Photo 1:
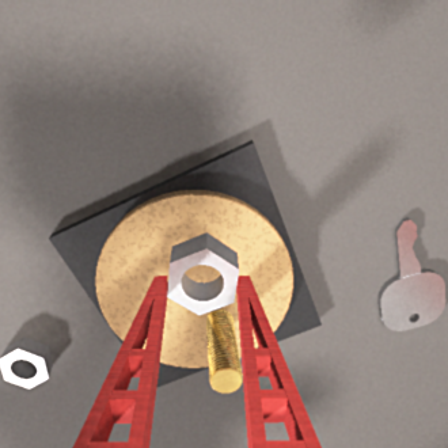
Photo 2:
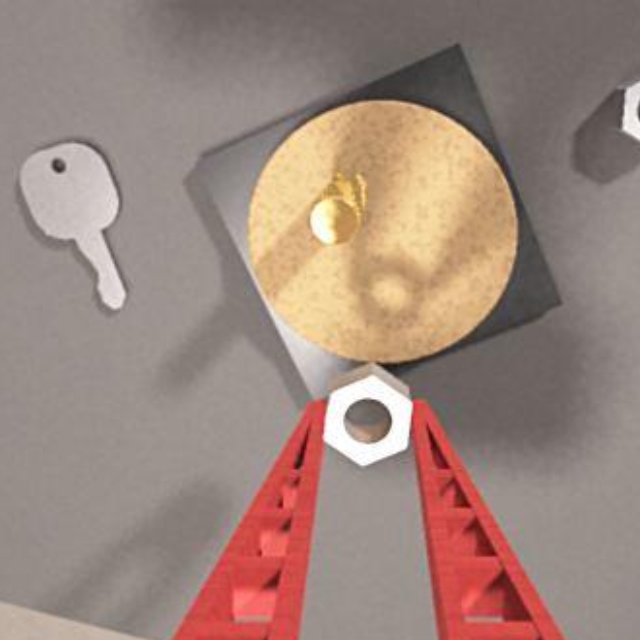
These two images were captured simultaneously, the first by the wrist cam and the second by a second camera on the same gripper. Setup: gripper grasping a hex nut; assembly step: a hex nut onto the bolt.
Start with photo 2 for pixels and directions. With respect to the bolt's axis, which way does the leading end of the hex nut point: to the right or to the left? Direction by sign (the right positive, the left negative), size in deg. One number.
-1.6
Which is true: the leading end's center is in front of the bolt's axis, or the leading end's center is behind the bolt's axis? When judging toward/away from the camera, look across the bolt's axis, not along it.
behind
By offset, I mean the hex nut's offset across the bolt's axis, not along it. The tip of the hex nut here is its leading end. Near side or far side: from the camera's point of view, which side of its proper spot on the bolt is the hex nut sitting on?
Far side
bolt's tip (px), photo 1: (226, 381)
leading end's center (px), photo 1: (203, 265)
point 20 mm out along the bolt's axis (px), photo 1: (231, 431)
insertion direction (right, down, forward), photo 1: [-0.05, -0.55, 0.83]
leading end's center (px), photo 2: (367, 403)
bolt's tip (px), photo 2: (335, 221)
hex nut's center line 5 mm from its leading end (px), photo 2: (367, 413)
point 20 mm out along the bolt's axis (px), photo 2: (324, 247)
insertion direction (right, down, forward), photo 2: [0.04, -0.24, 0.97]
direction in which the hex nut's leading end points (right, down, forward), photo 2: [0.00, -0.17, 0.99]
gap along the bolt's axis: 1 mm
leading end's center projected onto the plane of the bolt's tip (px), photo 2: (367, 401)
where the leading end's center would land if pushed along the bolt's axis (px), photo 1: (203, 263)
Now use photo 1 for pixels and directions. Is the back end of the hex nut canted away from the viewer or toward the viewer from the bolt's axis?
away
